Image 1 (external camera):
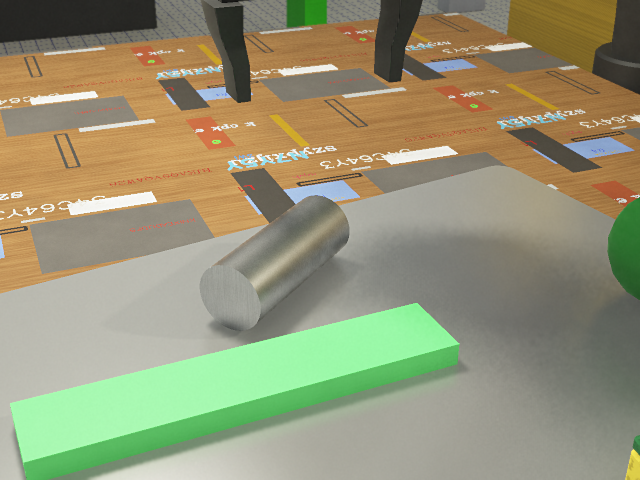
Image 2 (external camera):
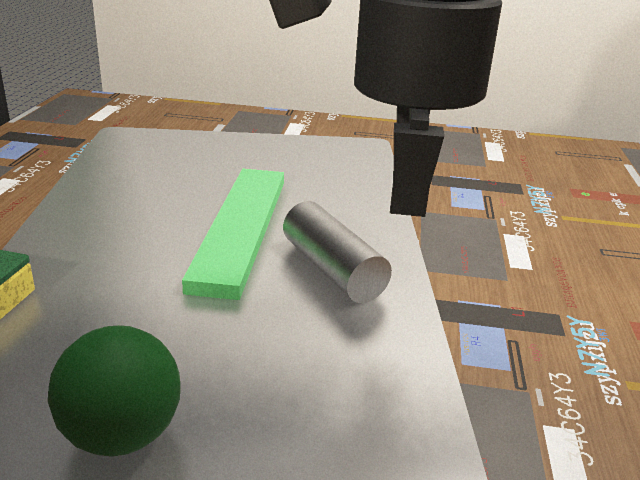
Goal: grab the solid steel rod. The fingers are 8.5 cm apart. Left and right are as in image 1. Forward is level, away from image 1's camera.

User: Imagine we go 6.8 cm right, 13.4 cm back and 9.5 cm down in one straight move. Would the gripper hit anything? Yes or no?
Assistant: Yes
